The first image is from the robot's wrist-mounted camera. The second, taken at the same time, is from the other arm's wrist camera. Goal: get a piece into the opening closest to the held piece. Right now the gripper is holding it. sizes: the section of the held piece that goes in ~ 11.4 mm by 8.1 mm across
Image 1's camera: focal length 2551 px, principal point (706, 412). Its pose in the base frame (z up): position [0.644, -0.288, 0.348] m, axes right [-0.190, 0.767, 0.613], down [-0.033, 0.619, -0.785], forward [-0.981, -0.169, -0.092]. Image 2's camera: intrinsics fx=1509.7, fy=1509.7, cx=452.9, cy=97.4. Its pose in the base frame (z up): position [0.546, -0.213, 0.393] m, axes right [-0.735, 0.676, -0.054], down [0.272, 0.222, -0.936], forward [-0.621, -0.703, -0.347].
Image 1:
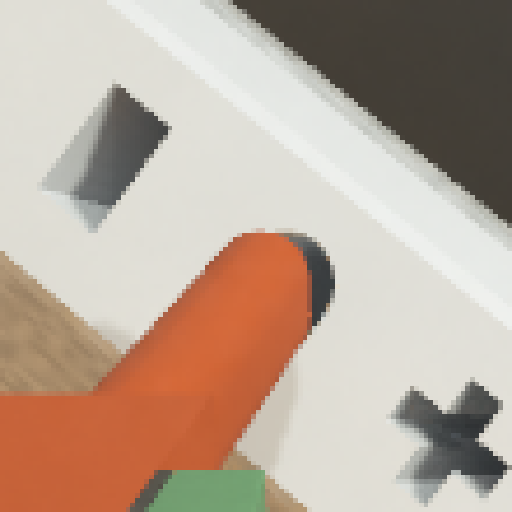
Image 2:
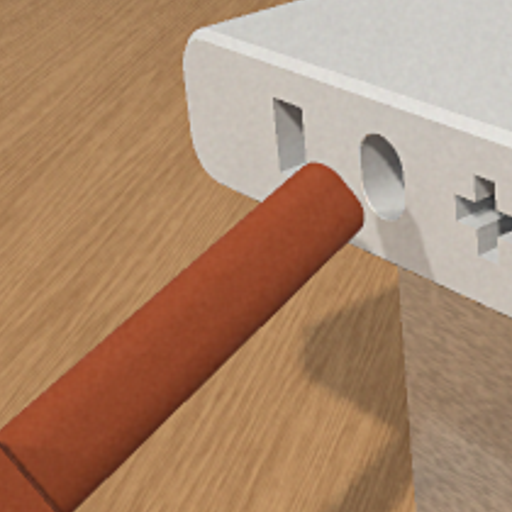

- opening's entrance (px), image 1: (273, 298)
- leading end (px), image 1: (262, 296)
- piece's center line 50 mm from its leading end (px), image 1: (135, 460)
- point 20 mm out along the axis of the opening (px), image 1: (186, 279)
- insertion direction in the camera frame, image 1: [0.19, 0.03, 0.98]
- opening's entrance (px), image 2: (381, 177)
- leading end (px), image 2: (330, 199)
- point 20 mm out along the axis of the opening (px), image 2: (263, 224)
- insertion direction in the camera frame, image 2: [0.74, -0.27, 0.62]
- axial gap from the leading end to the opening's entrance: 11 mm
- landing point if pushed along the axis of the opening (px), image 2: (394, 173)
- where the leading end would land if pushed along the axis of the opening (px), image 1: (307, 305)
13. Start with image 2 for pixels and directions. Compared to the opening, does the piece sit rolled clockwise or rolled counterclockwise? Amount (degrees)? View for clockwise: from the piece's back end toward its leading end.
counterclockwise, 37 degrees
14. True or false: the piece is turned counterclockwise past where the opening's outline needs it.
True
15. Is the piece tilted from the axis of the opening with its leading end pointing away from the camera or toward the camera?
away
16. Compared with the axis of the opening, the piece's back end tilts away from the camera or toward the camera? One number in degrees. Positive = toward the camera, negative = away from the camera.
14
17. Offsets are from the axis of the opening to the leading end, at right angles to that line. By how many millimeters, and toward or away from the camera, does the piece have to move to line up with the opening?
3 mm away from the camera.
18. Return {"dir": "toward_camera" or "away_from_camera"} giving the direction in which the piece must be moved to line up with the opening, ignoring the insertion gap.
{"dir": "away_from_camera"}
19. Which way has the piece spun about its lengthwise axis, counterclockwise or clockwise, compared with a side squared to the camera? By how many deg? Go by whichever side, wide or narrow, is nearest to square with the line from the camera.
clockwise, 5 degrees
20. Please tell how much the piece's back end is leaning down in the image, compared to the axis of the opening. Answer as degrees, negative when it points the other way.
15
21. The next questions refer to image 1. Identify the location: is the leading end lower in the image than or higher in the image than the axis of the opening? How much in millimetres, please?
0 mm
